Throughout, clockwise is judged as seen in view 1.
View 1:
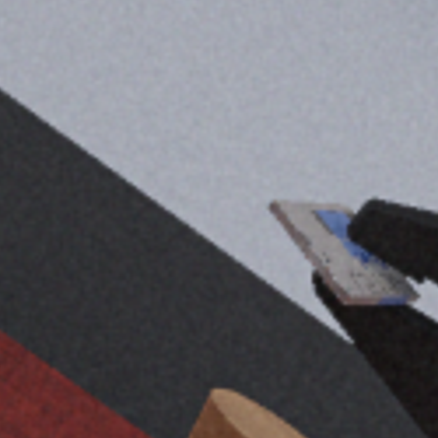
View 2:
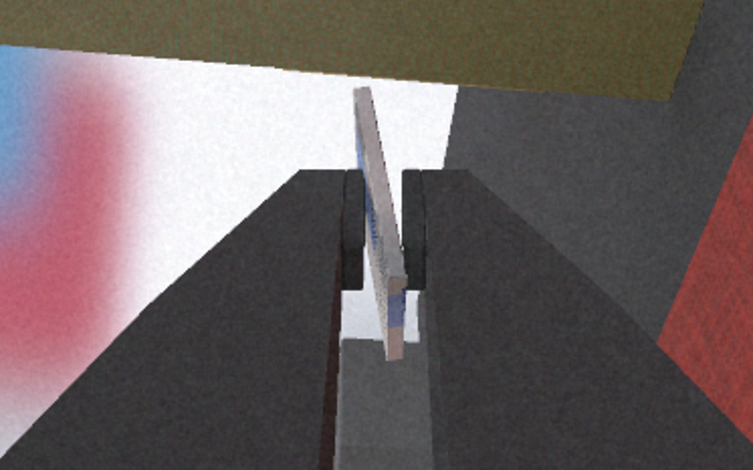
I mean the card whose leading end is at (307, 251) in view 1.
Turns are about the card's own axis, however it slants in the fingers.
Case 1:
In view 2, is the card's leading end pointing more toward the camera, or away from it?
away
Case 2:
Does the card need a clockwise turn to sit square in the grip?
no
